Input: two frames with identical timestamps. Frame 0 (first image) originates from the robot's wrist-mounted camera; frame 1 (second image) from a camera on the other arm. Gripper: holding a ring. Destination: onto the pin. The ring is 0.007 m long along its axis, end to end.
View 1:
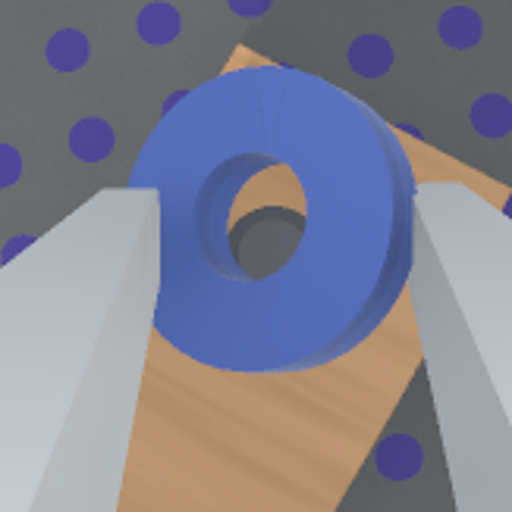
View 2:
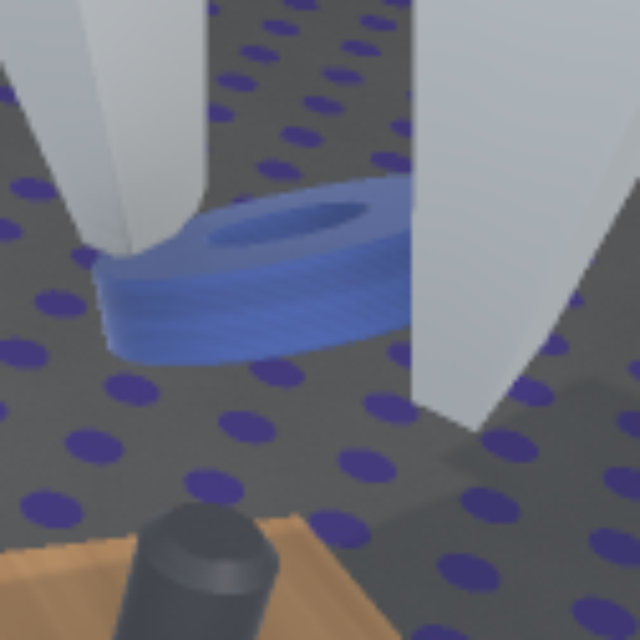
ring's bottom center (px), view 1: (281, 225)
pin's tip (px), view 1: (273, 254)
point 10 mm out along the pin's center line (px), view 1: (271, 247)
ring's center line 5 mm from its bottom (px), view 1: (257, 219)
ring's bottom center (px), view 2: (299, 308)
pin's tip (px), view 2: (214, 531)
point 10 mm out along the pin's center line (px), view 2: (240, 439)
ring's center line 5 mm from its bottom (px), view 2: (289, 248)
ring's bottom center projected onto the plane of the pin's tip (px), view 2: (233, 532)
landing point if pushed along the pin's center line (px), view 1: (283, 244)

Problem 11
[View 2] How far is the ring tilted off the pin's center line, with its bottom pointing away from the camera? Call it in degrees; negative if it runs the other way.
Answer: -14

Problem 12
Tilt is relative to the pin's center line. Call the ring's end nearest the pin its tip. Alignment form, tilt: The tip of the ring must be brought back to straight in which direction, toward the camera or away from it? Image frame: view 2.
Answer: The tip must be brought back 14° away from the camera.

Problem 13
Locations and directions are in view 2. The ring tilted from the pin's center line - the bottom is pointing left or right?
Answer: right
